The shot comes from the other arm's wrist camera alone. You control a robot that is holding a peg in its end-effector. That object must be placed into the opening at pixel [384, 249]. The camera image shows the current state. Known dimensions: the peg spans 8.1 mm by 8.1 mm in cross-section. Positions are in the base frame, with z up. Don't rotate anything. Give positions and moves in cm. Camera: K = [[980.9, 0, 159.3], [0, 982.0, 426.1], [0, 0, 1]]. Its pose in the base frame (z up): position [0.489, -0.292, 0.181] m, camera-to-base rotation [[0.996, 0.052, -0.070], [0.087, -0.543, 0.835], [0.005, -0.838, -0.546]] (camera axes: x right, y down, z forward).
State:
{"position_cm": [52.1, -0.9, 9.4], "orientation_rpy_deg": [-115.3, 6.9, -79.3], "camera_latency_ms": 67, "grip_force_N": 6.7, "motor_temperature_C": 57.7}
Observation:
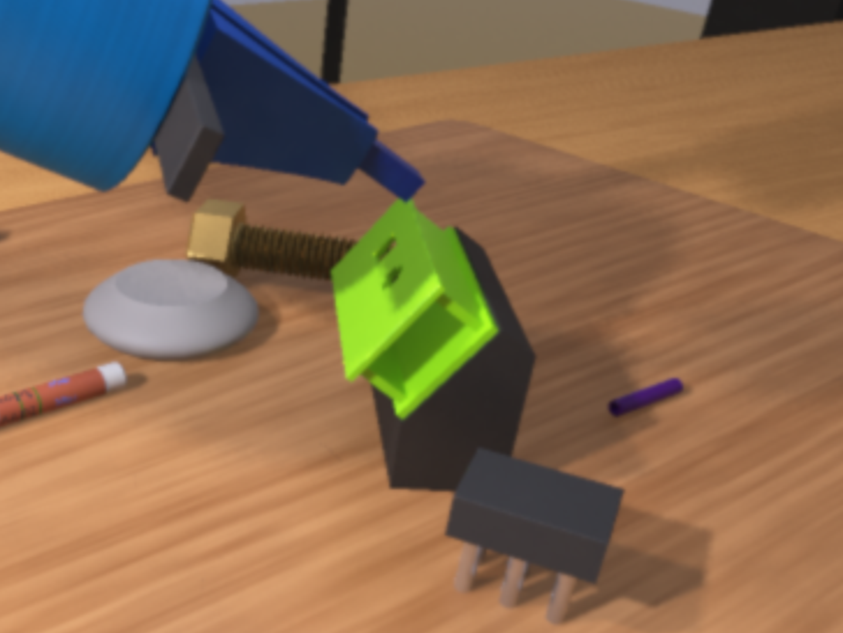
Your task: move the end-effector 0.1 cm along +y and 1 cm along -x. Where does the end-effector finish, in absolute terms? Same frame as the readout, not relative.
[51.1, -0.8, 9.4]
